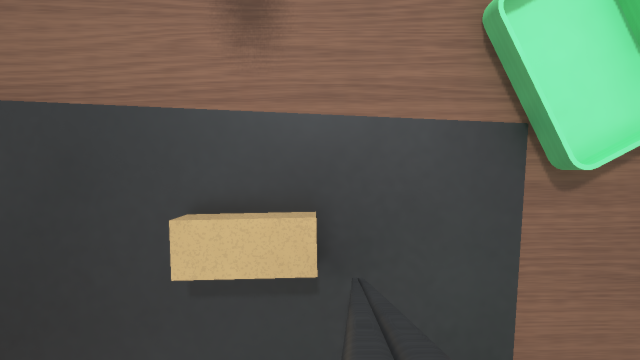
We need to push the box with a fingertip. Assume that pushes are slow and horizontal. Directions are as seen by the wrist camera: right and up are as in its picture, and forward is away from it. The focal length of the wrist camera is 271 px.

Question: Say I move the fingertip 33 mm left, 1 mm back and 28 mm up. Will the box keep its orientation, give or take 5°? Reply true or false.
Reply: false

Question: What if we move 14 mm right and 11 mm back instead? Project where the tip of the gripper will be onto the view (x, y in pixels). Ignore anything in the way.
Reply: (384, 292)
